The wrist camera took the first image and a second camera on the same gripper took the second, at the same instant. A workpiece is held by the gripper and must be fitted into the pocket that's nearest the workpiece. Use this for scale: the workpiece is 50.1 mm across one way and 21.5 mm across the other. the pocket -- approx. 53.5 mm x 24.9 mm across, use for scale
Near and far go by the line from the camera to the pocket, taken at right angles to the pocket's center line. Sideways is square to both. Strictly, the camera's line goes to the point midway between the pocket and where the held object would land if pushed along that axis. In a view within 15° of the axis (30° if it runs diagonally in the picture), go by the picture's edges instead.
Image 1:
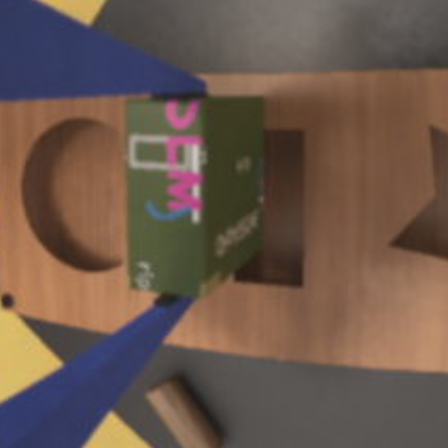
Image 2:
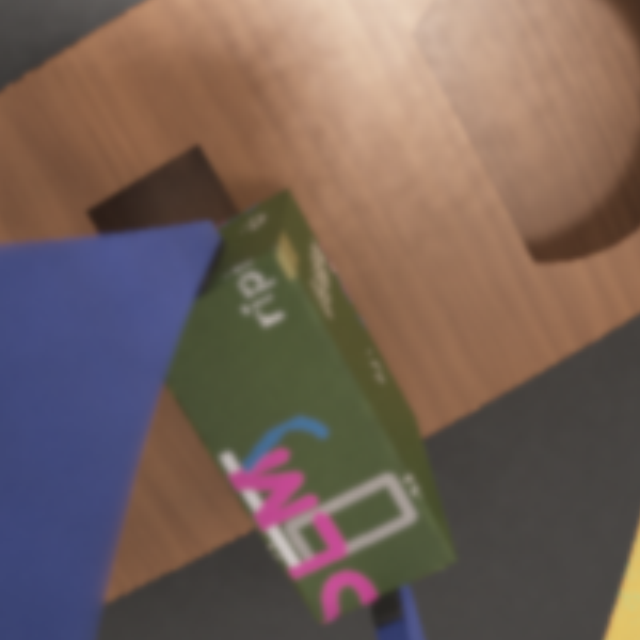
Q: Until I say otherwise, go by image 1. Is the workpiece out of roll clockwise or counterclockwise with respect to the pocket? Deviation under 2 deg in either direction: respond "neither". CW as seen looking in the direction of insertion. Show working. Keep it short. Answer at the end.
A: Across its leading end, its midline runs from (232, 240) to (233, 97)
Matched to the pocket, that would run from (233, 240) to (231, 97)
So it's rolled about 1° clockwise
Answer: neither
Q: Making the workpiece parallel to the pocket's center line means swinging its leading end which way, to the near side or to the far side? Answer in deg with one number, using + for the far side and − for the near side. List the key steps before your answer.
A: If it were straight, the workpiece would be seen about 21° from end-on
It's seen about 19° from end-on
Its rear end leans 21 - 19 = 2° to the near side, so its leading end points to the far side
Answer: -2
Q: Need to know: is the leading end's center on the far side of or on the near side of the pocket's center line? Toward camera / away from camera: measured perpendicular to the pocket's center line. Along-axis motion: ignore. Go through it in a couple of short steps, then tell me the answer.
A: Image 1: leading end at (232, 170), pocket at (268, 208)
Image 2: leading end at (303, 331), pocket at (215, 299)
Let g be the gap along the axis, d the offset away from image 1's camera, and s the offset downward in image 1
s ≈ -16.8 mm
In image 1 it looks 3.4 mm out along the axis: 0.33 g + 0.94 d + 0.11 s = 3.4
In image 2 it looks 2.1 mm out along the axis: 0.25 g - 0.91 d - 0.34 s = 2.1
Solving: g = 2.6 mm, d = 4.7 mm
Answer: Far side
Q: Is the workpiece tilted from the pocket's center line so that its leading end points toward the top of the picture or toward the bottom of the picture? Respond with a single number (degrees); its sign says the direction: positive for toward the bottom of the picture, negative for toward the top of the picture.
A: -2
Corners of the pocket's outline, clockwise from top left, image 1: (232, 128), (304, 129), (303, 288), (233, 282)
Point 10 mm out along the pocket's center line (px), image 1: (259, 214)
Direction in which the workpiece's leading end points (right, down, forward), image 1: [0.35, 0.00, 0.94]
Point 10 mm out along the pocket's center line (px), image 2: (212, 313)
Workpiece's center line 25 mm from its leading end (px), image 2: (302, 374)
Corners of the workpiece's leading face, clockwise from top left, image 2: (192, 244), (286, 192), (409, 413), (318, 459)
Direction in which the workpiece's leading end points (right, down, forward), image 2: [0.00, -0.20, 0.98]
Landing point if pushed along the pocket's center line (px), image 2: (302, 327)
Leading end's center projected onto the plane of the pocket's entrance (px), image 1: (235, 169)
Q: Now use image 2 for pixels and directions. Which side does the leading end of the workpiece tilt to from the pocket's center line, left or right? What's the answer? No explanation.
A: Right
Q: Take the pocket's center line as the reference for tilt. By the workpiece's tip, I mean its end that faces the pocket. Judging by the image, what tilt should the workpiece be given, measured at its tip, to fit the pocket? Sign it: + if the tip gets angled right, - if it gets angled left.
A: -2°
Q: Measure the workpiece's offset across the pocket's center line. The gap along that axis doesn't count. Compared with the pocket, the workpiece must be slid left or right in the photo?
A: Left
